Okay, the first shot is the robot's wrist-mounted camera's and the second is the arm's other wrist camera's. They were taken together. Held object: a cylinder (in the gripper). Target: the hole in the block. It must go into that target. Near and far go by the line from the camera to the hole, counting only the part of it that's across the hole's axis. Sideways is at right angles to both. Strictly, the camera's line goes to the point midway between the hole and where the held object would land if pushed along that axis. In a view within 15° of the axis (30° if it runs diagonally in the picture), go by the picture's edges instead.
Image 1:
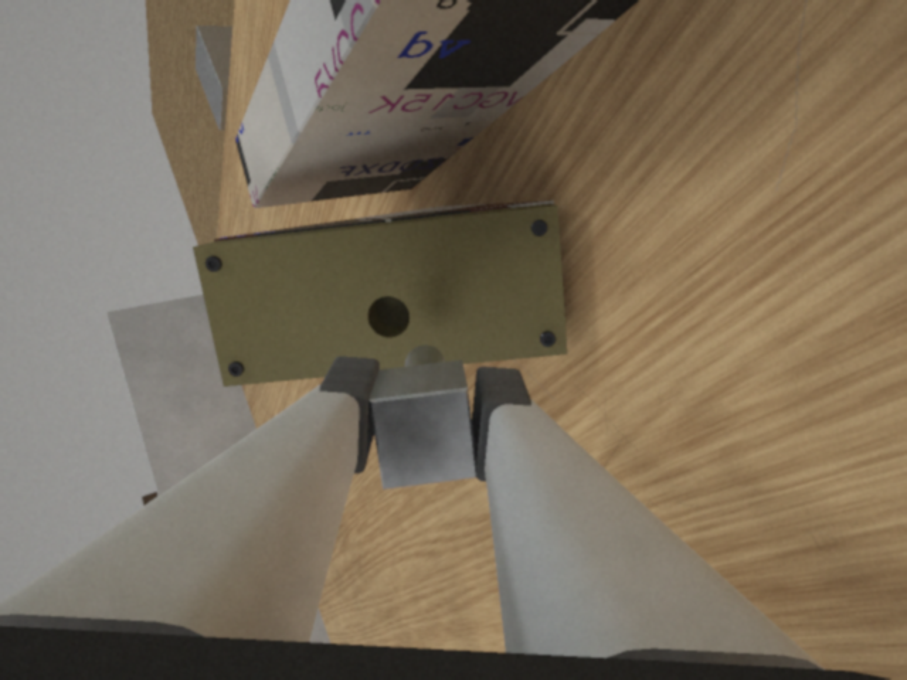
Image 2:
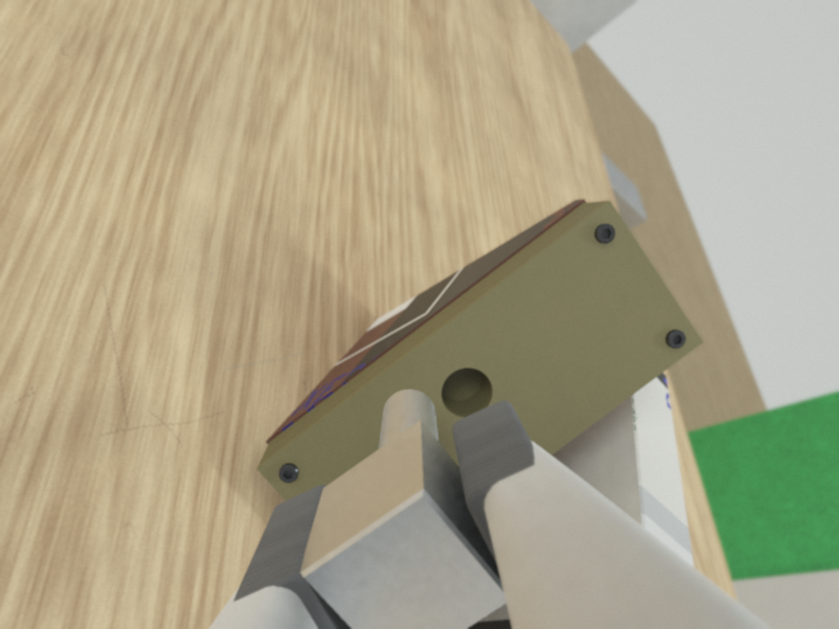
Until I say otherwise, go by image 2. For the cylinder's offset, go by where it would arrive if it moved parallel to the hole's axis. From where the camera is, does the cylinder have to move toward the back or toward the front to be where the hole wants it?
back
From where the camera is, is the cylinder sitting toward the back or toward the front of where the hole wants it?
front
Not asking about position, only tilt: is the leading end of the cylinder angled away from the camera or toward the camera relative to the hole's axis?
Toward
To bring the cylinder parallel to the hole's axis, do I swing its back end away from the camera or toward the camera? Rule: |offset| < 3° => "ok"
ok
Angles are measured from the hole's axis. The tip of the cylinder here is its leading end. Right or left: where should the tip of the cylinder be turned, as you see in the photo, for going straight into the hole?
left
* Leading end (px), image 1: (425, 364)
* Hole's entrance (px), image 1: (388, 317)
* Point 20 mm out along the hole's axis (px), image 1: (377, 334)
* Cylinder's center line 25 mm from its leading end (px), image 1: (425, 394)
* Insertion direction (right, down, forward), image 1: [0.05, -0.26, 0.96]
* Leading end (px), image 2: (409, 414)
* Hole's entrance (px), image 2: (467, 392)
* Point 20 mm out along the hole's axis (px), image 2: (483, 422)
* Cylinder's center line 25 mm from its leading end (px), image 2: (408, 475)
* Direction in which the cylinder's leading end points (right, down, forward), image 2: [-0.02, -0.23, 0.97]
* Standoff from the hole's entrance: 18 mm
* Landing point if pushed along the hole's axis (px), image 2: (404, 388)
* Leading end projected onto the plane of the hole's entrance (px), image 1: (430, 347)
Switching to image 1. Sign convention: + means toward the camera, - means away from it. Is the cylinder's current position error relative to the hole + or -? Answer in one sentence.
The error is -.
